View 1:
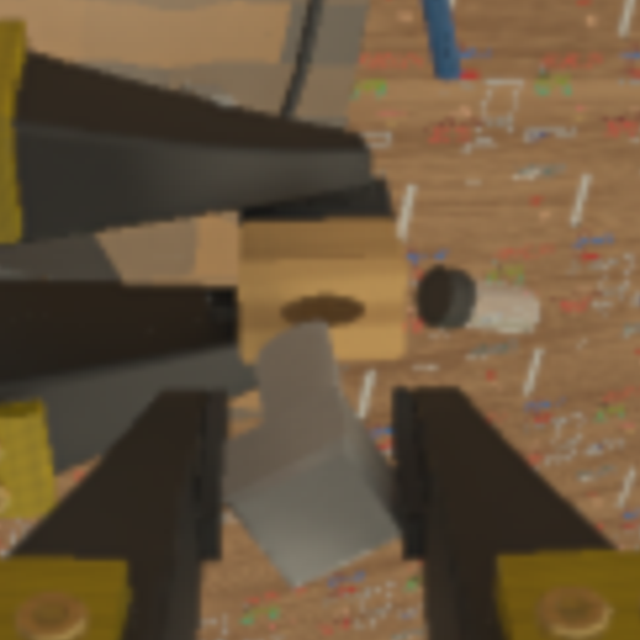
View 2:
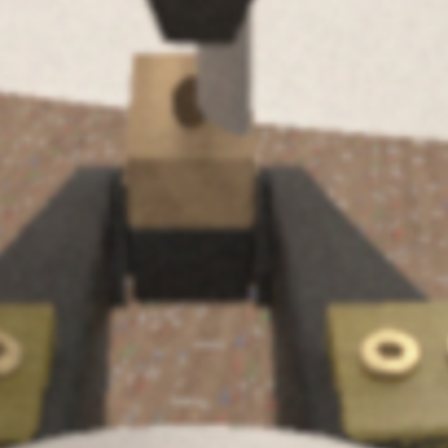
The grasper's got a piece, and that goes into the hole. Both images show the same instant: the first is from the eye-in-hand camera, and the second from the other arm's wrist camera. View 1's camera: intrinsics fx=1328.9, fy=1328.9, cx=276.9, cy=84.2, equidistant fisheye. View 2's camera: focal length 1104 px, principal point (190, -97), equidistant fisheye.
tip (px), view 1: (292, 344)
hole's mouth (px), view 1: (322, 311)
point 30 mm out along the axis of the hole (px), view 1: (336, 447)
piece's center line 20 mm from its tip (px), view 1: (305, 428)
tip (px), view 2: (225, 113)
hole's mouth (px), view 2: (190, 101)
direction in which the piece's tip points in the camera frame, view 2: [0.03, 0.91, 0.40]
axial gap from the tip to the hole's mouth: 1.3 mm
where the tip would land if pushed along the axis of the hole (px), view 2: (224, 121)
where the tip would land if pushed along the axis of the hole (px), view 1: (292, 339)

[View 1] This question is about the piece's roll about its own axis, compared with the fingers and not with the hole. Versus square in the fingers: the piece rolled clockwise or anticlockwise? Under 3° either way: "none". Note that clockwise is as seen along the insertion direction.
anticlockwise

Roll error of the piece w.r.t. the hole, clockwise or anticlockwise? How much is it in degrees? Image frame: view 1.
29° anticlockwise

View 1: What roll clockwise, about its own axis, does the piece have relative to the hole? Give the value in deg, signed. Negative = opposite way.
-29

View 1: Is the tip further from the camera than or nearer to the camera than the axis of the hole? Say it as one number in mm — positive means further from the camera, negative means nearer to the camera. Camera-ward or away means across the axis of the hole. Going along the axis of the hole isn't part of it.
+3.8

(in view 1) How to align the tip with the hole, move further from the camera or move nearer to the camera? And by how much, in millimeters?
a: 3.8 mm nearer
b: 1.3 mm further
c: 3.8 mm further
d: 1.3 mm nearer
a

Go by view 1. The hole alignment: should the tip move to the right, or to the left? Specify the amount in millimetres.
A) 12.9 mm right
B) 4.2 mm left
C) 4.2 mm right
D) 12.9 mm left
C

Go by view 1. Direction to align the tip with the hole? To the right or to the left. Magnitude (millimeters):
4.2 mm right

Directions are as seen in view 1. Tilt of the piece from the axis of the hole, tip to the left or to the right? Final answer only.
left

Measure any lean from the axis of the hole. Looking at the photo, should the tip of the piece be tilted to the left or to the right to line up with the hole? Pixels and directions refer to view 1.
To the right.

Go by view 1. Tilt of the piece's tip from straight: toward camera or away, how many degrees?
Away, 2°

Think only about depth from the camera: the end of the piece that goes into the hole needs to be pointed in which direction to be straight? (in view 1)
Toward the camera

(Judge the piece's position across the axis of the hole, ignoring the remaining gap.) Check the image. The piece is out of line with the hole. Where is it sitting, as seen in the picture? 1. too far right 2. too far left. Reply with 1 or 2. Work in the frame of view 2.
1

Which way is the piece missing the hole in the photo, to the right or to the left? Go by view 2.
It's missing it to the right.
